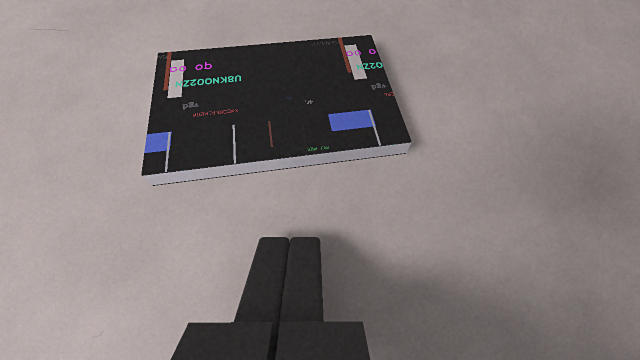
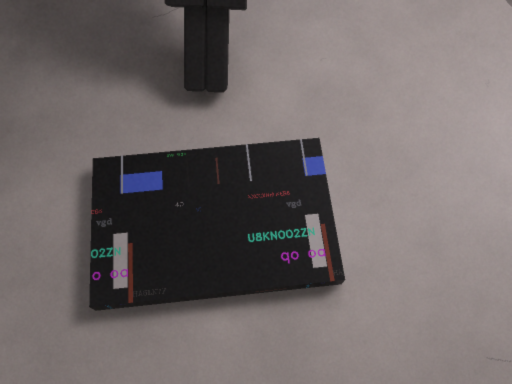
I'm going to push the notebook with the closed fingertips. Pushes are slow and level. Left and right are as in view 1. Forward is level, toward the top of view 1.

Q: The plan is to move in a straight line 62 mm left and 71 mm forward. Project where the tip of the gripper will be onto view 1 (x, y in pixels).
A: (188, 127)

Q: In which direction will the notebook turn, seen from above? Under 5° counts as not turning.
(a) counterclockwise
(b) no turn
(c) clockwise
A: c

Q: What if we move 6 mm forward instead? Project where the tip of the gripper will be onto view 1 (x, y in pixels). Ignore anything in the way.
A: (290, 236)

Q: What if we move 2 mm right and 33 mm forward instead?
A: (296, 187)
